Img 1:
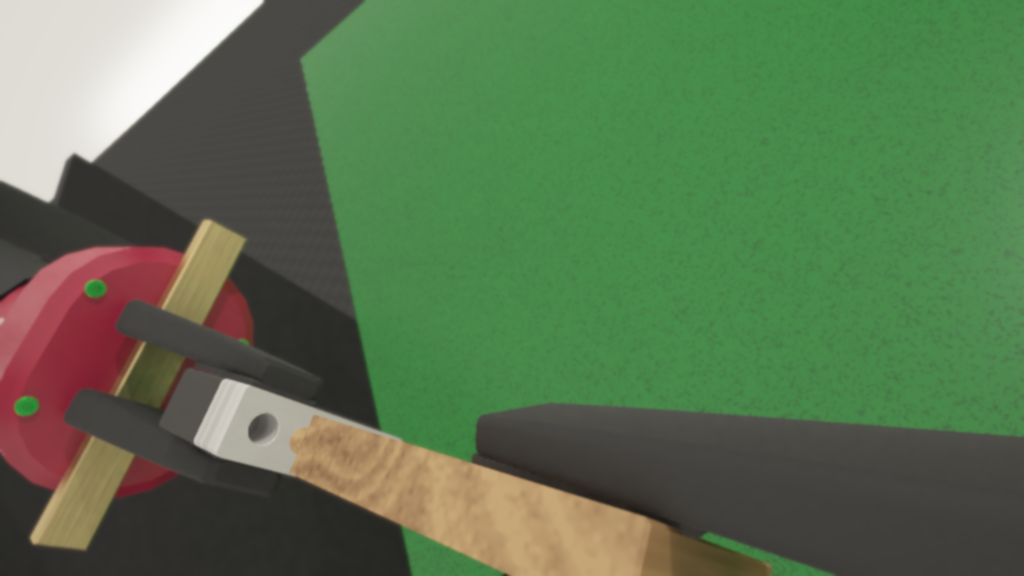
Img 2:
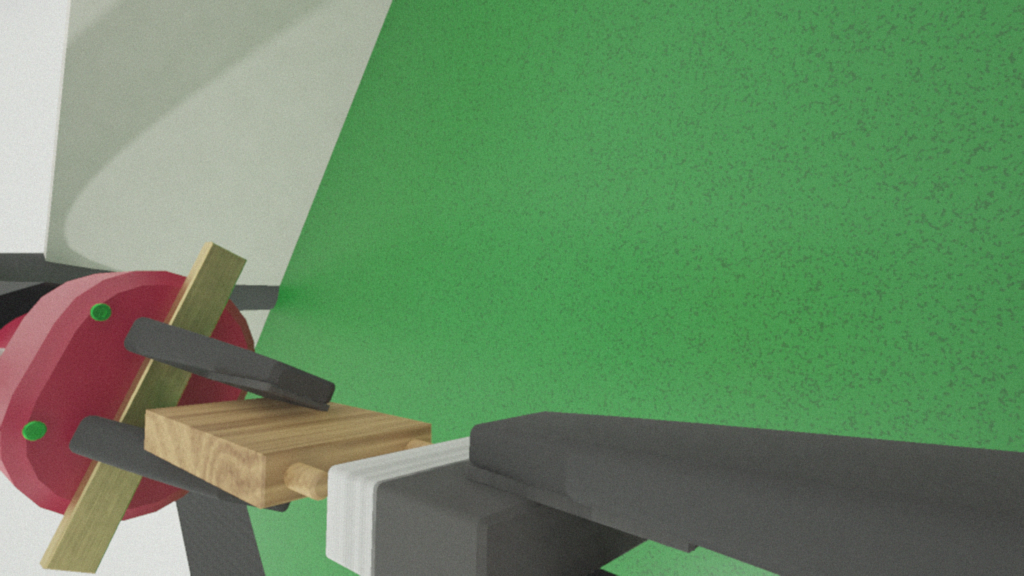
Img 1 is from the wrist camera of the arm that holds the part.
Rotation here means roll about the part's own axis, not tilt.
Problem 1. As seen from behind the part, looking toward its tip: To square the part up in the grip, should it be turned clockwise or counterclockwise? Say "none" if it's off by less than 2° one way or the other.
Counterclockwise
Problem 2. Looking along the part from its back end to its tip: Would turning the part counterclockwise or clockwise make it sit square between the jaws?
Counterclockwise
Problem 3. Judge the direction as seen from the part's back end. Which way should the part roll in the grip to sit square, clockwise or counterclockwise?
Counterclockwise
